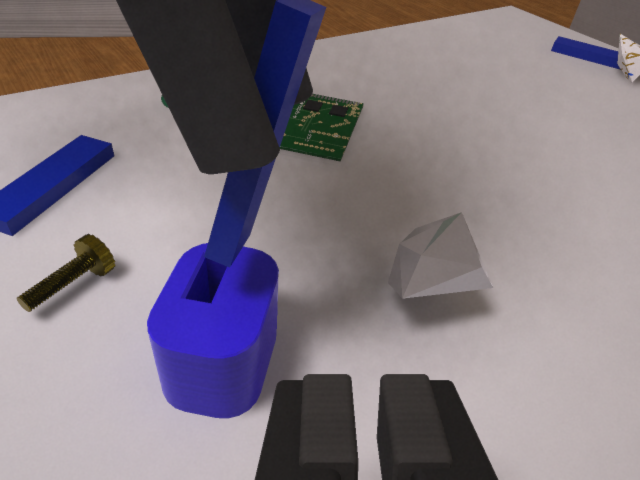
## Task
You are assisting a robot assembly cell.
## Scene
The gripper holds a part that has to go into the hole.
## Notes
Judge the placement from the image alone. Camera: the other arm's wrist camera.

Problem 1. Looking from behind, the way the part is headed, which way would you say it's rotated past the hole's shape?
Clockwise.
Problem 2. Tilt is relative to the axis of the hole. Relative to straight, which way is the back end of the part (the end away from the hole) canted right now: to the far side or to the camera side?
Far side
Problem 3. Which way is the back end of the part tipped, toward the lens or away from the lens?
Away from the lens
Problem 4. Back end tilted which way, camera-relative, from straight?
Away from the camera.
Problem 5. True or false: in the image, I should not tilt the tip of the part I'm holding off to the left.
True
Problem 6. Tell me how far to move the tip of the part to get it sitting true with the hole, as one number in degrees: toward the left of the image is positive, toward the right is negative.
-16°
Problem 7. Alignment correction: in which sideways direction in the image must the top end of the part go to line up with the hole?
Left
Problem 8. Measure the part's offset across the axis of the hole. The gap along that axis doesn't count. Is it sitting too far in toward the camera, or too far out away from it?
Too far in toward the camera
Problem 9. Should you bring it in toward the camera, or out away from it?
Out away from it
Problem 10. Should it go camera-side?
No.
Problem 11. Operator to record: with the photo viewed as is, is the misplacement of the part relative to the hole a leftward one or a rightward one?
Rightward
